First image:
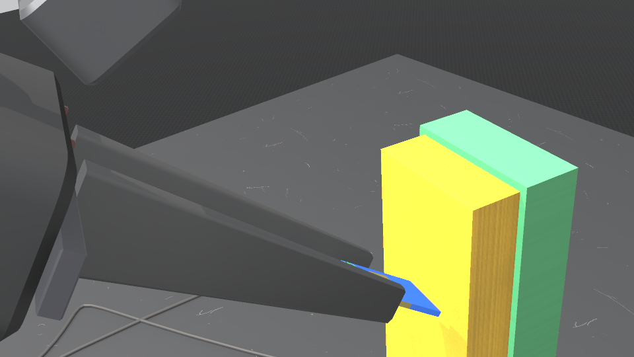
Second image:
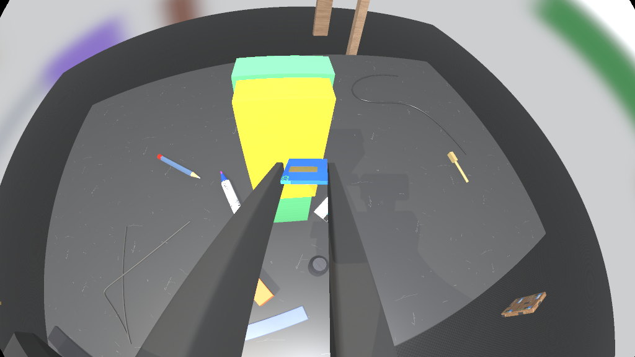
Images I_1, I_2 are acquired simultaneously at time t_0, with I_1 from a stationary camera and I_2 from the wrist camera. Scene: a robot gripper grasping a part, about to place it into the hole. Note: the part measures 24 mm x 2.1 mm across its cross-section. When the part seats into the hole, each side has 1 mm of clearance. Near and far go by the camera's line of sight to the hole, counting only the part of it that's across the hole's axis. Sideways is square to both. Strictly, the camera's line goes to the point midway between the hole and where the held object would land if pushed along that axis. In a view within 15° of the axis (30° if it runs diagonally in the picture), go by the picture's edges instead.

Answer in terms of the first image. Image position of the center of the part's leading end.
(424, 298)

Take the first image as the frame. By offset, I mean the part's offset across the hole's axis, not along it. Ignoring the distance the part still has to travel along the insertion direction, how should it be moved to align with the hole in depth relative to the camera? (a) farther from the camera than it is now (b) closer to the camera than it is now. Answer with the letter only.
a

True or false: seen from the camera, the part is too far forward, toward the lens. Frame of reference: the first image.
True

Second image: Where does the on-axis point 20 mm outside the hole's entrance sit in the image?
(291, 187)

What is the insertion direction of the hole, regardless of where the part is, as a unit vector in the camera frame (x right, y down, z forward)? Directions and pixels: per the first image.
[0.87, -0.29, 0.40]

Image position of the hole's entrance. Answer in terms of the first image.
(428, 307)

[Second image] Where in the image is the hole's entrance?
(289, 163)

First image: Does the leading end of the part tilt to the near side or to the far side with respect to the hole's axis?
far side

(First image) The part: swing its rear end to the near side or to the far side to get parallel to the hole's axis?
far side

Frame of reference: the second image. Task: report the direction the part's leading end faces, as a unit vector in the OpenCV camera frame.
[0.02, -0.45, 0.90]

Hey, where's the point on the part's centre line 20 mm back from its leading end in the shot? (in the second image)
(305, 172)

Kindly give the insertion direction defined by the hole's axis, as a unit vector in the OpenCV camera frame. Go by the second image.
[-0.14, -0.86, 0.50]

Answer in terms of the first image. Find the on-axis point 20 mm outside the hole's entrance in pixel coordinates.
(386, 326)

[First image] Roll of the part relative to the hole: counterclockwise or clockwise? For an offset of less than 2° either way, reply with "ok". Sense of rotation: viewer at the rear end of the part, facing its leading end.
counterclockwise

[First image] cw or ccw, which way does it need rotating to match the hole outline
cw

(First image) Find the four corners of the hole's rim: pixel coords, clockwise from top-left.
(409, 286), (449, 321), (449, 330), (409, 294)

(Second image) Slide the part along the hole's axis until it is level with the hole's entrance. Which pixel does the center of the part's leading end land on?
(306, 148)

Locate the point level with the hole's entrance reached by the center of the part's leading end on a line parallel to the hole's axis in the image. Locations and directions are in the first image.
(446, 288)

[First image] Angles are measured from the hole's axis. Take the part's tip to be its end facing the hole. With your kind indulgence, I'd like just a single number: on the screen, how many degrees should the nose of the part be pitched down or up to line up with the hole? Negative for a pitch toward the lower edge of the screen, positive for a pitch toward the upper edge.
+31°

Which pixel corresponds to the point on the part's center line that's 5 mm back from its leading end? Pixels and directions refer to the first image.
(413, 295)

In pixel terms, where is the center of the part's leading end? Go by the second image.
(307, 160)

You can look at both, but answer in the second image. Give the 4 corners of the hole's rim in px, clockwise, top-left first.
(271, 162), (308, 160), (307, 163), (271, 165)
